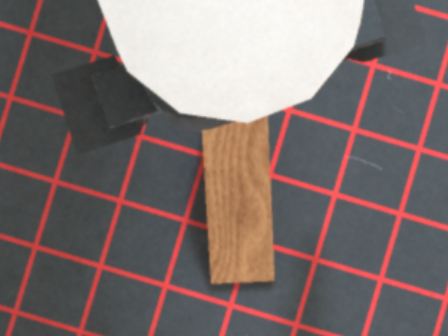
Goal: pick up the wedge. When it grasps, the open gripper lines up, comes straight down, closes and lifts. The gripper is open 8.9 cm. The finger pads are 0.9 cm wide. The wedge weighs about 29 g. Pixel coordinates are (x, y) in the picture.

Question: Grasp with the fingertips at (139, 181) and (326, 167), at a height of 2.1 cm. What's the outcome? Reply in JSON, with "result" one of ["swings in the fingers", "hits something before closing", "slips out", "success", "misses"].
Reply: {"result": "success"}
